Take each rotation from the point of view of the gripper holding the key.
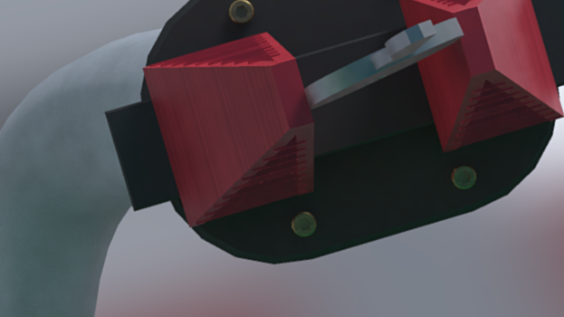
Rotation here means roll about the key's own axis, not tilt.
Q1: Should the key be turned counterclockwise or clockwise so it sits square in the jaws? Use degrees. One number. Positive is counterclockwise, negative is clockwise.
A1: 9

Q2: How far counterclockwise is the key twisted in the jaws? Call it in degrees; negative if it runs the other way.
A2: -9
